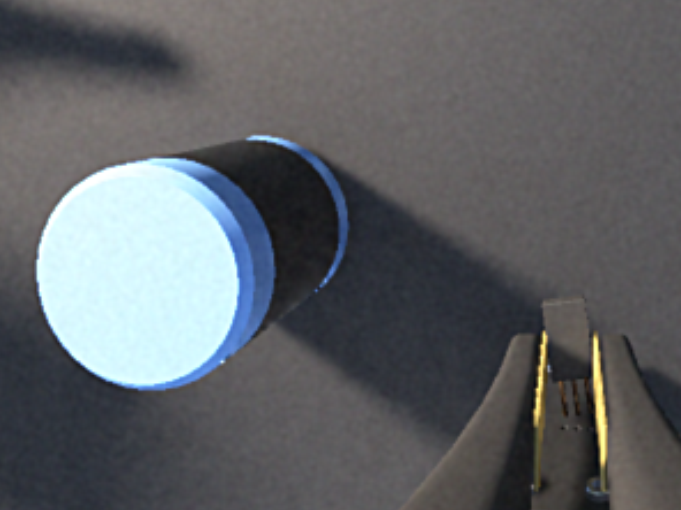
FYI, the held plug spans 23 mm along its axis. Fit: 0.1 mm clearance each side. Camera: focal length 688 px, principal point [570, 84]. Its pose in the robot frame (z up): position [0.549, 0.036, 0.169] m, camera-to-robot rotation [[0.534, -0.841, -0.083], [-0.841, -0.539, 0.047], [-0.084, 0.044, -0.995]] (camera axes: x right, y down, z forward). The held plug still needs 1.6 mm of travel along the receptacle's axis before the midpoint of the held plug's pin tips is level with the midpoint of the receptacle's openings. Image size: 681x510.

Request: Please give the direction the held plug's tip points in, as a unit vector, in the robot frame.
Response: [-0.76, -0.64, 0.06]

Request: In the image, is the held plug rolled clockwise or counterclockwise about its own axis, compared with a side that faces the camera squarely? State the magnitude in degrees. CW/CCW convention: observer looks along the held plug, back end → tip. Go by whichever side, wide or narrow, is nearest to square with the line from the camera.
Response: Can't tell exactly from this view: probably between 14 degrees clockwise and 18 degrees counterclockwise. A closer look or another angle would help.

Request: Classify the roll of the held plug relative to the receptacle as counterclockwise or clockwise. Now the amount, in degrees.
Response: Hard to tell from this view: somewhere between 15 degrees clockwise and 18 degrees counterclockwise. A closer look or another angle would help.

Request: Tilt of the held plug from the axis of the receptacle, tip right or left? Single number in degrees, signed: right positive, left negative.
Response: 7

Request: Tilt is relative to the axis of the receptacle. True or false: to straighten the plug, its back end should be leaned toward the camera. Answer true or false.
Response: true

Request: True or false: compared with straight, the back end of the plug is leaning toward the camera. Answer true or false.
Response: false

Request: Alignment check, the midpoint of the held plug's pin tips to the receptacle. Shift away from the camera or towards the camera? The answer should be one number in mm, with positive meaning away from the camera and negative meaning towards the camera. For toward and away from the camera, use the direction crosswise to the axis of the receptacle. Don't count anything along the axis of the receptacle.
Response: -2.4

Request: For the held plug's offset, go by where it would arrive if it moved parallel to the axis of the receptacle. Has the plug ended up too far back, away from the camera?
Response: Yes

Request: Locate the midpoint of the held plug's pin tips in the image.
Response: [578, 414]

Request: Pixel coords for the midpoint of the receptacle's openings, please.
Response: [577, 428]

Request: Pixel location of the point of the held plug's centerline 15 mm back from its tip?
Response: [568, 340]

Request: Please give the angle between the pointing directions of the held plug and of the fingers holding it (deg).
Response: 91

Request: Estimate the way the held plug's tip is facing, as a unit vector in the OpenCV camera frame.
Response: [0.13, 0.99, -0.02]

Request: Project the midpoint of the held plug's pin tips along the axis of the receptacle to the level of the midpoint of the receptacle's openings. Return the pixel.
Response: [578, 422]

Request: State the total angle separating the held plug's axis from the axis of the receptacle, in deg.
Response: 8
